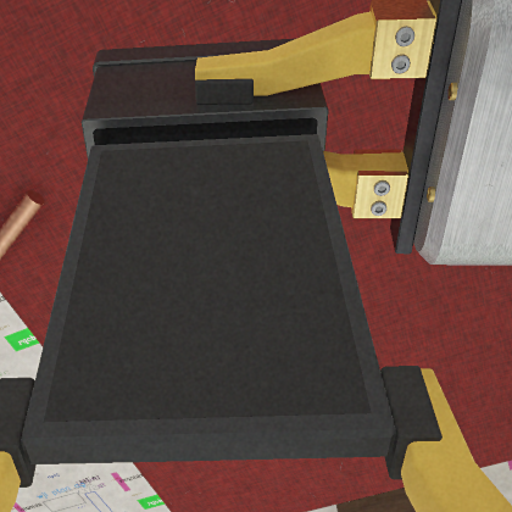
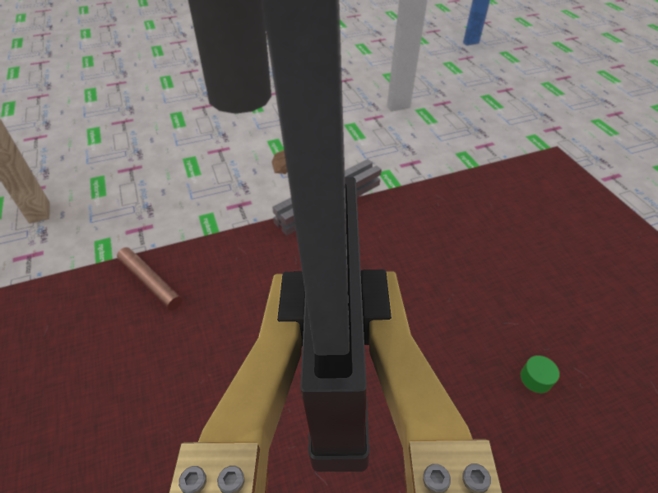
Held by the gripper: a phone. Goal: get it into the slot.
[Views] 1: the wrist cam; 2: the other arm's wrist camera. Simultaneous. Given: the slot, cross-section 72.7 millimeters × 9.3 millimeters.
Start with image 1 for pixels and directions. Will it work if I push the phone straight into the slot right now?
Yes. It's lined up and straight, so push it straight in.

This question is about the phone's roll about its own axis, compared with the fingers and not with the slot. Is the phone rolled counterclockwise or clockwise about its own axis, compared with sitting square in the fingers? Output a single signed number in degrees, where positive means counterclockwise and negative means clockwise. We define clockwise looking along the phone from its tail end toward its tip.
0
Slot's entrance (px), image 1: (204, 136)
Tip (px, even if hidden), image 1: (204, 150)
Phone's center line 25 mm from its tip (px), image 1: (204, 192)
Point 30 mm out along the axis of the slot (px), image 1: (204, 184)
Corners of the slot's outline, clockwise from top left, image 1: (92, 128), (317, 117), (315, 144), (96, 155)
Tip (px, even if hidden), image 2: (332, 242)
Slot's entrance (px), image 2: (333, 263)
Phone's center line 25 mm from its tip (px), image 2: (327, 171)
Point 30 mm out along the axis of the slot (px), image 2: (328, 184)
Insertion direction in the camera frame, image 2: [0.05, 0.67, 0.74]
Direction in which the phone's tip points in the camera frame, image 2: [0.05, 0.67, 0.74]
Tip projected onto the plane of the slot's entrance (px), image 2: (333, 262)
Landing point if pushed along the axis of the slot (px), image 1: (204, 136)

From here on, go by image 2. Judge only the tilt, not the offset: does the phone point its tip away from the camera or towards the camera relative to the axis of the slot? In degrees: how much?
0°

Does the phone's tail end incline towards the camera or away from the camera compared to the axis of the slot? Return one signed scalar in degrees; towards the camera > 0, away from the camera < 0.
0
